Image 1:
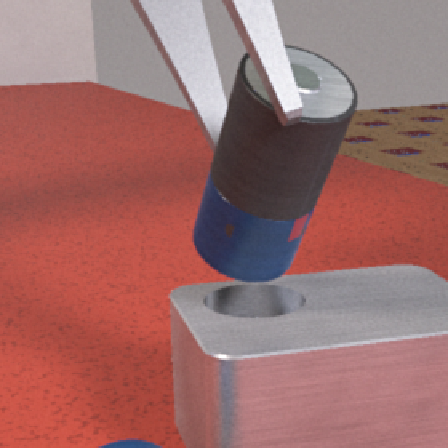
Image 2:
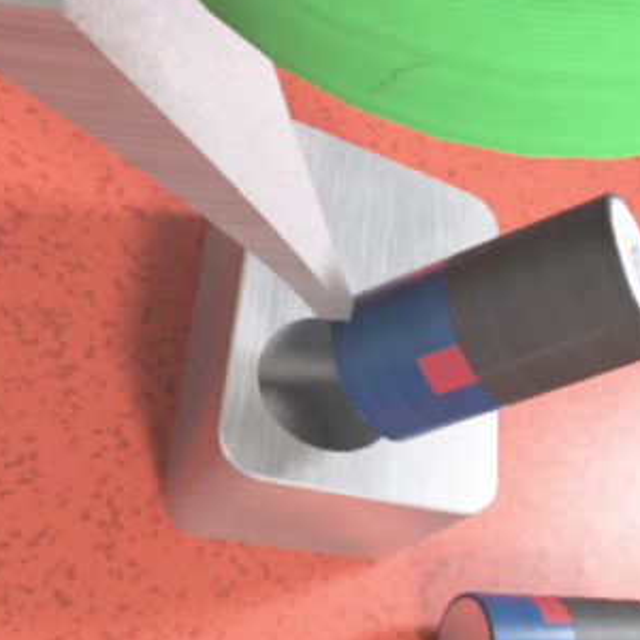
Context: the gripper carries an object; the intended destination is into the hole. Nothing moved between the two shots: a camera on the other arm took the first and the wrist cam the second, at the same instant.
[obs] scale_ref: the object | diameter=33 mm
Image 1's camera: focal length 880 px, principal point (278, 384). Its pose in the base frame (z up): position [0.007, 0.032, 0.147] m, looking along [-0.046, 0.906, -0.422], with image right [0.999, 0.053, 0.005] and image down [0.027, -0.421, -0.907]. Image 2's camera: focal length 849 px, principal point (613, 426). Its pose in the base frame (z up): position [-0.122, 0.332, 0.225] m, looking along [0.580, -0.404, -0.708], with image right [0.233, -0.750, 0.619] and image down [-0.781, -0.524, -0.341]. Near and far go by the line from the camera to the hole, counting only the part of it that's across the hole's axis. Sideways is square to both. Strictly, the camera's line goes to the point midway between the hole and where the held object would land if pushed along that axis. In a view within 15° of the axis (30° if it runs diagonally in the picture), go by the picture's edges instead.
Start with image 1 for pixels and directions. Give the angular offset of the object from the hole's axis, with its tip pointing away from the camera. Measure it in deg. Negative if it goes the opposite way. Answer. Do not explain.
27.9
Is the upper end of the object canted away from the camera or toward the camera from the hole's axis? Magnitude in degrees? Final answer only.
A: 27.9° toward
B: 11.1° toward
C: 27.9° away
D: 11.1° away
A
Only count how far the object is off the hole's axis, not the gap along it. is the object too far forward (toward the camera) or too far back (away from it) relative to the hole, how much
too far forward, 3.7 mm
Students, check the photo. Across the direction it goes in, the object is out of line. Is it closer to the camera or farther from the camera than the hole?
Closer
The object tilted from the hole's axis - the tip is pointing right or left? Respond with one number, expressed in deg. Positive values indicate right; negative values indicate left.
-14.8
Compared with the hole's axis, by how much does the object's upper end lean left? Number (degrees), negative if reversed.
-14.8
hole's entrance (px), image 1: (254, 300)
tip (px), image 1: (243, 244)
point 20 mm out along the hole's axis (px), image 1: (254, 241)
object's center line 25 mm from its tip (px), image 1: (264, 184)
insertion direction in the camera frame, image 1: [0.00, 0.91, 0.42]
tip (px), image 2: (378, 369)
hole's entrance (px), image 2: (332, 383)
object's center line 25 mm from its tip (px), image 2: (480, 331)
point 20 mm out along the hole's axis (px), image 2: (368, 348)
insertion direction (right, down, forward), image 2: [-0.62, 0.34, 0.71]
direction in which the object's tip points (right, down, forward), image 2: [-0.92, 0.30, 0.26]
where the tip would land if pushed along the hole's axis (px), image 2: (342, 403)
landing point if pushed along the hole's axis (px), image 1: (244, 303)
